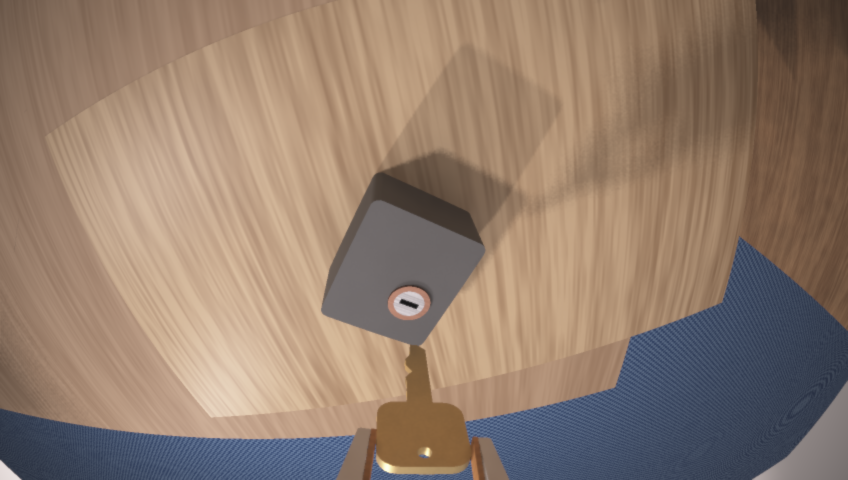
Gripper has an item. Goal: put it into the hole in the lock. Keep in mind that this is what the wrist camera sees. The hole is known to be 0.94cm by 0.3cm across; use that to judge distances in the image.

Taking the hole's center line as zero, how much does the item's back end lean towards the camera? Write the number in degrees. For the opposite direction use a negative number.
10
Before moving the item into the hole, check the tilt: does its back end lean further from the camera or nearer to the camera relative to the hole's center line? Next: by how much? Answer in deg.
nearer, 10°
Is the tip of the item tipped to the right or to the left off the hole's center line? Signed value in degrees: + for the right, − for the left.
0
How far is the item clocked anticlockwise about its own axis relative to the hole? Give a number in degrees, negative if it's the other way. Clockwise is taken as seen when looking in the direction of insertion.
21
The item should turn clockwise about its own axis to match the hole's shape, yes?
yes
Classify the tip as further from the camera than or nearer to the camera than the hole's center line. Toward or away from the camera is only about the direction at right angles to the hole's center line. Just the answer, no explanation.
nearer
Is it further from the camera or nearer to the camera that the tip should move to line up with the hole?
further
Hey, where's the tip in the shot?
(413, 347)
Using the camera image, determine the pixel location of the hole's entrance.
(409, 303)
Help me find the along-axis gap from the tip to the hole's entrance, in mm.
38 mm
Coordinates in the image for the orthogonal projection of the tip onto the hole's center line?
(414, 362)
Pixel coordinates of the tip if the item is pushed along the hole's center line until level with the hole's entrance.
(407, 289)
